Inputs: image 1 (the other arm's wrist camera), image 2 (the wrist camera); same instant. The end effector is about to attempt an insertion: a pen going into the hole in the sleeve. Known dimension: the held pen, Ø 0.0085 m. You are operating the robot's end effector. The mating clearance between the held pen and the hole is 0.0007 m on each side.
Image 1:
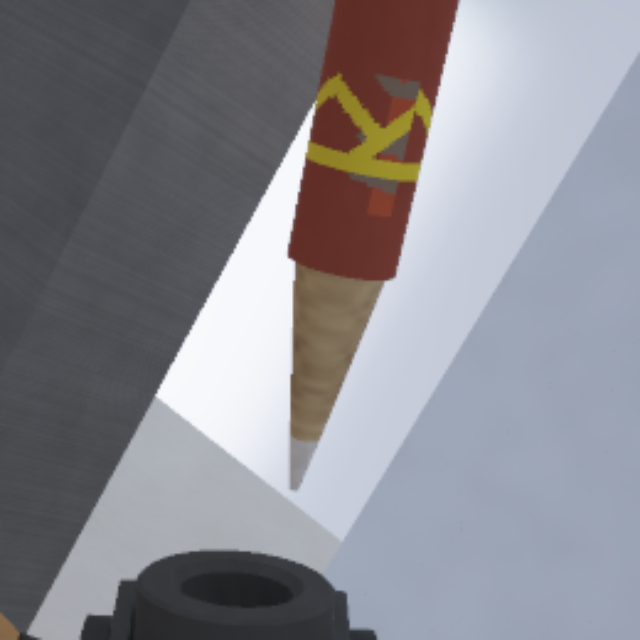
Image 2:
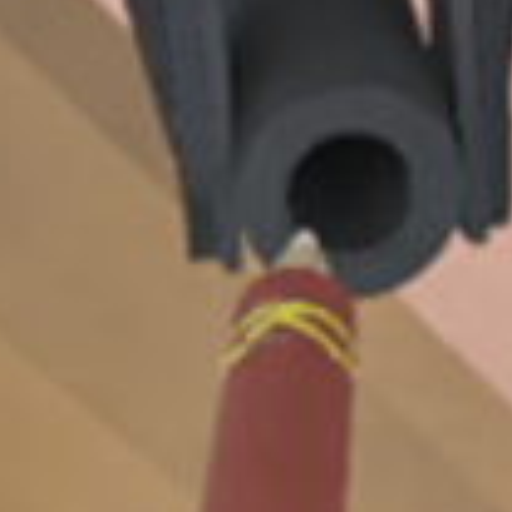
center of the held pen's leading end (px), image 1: [293, 488]
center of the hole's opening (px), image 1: [237, 581]
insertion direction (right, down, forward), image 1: [-0.08, 0.94, 0.32]
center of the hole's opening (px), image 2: [351, 198]
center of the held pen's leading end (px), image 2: [305, 236]
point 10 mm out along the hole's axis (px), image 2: [363, 253]
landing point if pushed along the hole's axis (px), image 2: [296, 186]
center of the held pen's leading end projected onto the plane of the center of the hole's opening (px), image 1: [284, 591]

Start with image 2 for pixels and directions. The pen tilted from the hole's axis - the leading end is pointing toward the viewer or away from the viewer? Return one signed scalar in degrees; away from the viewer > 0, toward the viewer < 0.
6.8

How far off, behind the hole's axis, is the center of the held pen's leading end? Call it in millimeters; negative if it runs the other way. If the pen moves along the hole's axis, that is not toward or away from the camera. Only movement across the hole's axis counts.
-1.9

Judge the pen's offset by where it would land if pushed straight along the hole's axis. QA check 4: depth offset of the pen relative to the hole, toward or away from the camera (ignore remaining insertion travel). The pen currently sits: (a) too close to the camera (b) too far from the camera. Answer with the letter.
a

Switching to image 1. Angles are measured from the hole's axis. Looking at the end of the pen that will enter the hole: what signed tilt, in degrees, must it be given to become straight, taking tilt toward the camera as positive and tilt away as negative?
6.0°

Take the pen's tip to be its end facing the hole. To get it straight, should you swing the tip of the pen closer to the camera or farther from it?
closer
